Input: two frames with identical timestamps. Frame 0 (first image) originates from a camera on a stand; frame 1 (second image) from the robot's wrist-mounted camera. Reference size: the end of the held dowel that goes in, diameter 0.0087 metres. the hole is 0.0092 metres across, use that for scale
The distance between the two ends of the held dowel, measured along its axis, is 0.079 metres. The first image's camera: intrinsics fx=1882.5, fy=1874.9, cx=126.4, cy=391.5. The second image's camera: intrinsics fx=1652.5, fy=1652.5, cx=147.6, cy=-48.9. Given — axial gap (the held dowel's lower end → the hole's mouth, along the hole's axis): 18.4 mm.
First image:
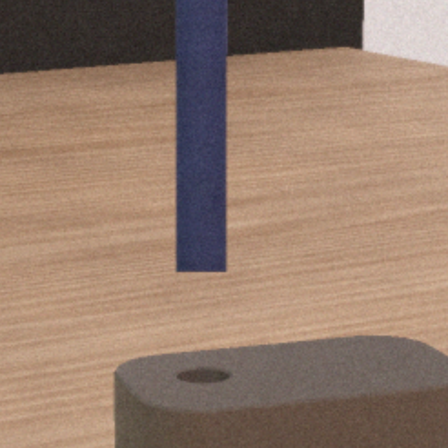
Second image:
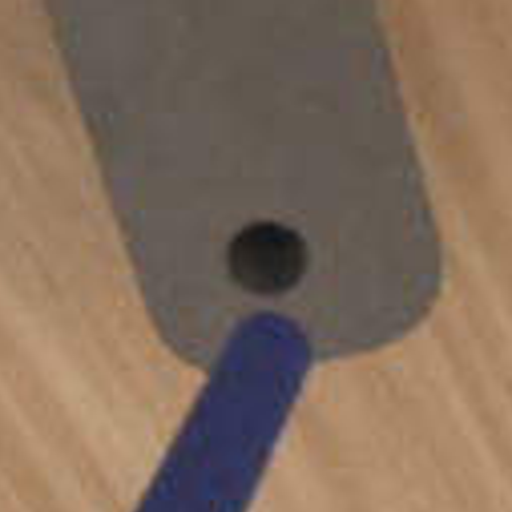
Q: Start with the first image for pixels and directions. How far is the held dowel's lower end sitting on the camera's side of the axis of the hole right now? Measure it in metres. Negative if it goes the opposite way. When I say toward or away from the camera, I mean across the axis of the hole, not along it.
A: 0.0001

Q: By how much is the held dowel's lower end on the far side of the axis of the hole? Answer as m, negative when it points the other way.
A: -0.0001

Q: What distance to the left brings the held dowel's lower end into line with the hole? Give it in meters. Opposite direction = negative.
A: -0.0004

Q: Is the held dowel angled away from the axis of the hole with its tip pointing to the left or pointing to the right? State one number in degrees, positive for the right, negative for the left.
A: 0

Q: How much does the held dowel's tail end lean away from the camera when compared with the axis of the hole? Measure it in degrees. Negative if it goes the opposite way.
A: 15

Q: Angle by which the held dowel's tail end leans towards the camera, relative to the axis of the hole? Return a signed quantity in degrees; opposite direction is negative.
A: -15
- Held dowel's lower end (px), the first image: (201, 271)
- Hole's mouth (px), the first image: (203, 374)
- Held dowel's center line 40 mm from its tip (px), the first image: (201, 34)
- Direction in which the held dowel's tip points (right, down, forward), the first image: [0.00, 1.00, 0.04]
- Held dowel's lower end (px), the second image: (270, 350)
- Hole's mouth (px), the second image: (266, 260)
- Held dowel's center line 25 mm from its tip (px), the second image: (201, 491)
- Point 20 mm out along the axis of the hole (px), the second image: (270, 355)
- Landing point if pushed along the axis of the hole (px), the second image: (267, 263)
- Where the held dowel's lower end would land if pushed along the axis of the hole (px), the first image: (200, 374)

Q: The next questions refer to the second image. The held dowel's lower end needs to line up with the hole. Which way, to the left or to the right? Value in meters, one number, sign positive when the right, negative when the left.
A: -0.0001

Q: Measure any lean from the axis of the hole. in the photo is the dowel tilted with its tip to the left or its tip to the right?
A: right

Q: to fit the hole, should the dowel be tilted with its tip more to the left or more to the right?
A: left

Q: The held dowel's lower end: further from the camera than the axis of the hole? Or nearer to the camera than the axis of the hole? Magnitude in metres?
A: Further, 0.0004 m
